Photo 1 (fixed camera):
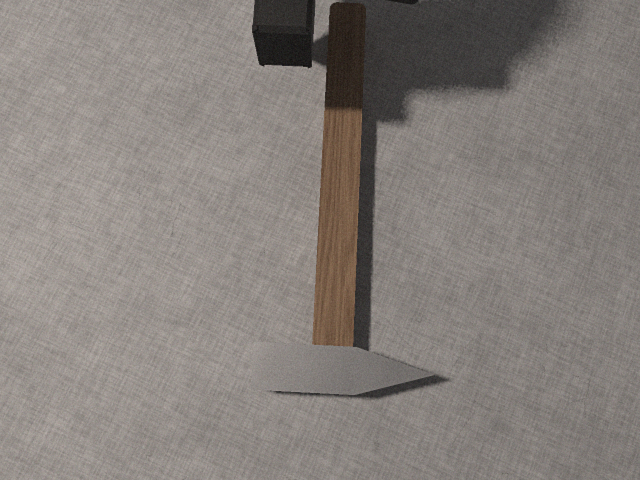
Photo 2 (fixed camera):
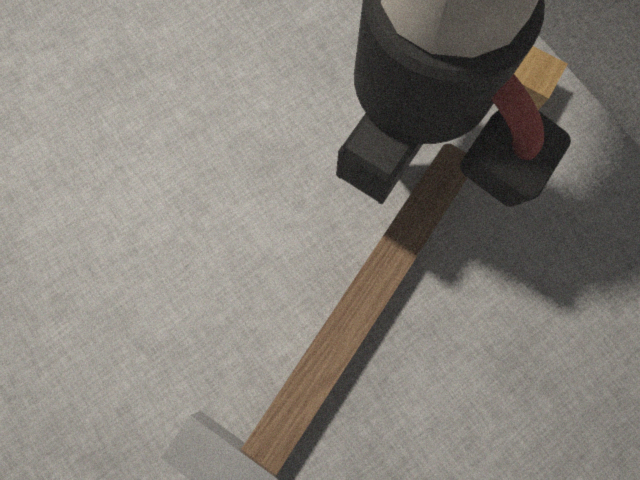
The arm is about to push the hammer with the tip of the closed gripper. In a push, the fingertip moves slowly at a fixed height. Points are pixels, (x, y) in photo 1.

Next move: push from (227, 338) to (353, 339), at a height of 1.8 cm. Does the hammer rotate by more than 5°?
No
